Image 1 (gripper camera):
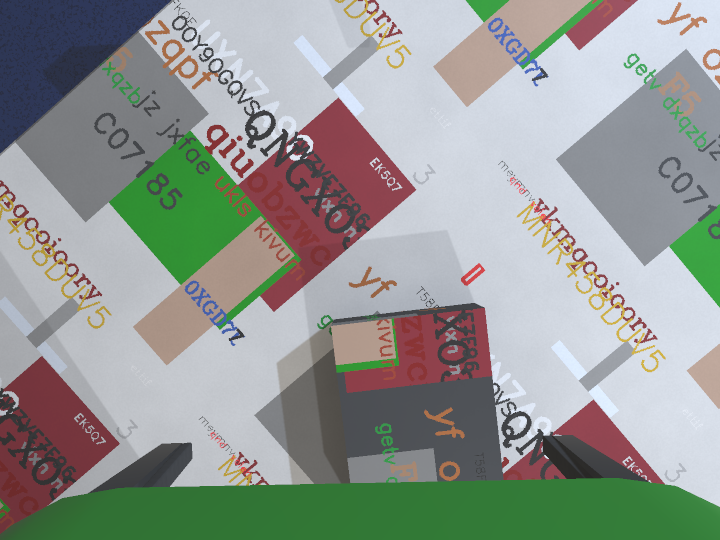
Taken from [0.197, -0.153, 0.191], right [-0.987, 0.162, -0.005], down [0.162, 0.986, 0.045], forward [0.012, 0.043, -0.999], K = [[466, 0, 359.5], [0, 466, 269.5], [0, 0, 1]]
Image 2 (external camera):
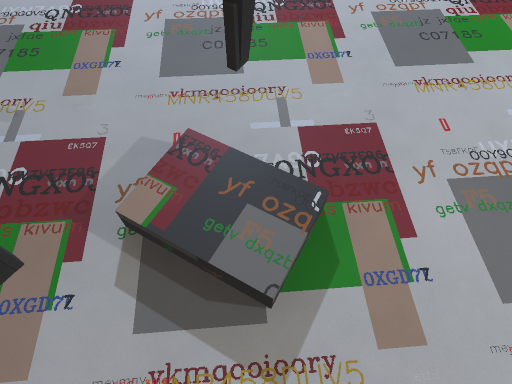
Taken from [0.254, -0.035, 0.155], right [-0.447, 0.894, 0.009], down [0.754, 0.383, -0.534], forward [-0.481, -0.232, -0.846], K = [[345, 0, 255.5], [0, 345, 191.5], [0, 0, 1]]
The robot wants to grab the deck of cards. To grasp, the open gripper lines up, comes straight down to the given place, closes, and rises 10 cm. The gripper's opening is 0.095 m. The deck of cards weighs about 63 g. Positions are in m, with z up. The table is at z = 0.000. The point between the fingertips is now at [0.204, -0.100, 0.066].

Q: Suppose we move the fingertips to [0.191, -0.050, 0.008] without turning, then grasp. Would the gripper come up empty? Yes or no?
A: No

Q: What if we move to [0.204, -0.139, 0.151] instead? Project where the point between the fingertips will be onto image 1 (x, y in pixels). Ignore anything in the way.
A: [303, 421]

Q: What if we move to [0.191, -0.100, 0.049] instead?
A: [409, 416]
